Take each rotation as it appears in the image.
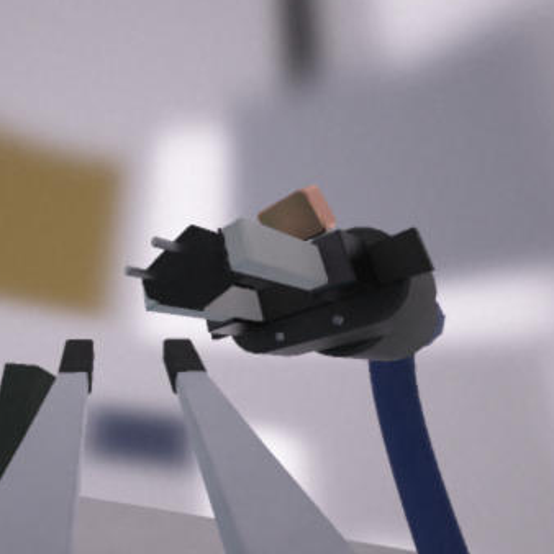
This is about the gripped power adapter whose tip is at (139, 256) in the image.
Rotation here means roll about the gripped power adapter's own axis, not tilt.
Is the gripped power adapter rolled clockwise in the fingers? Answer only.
no
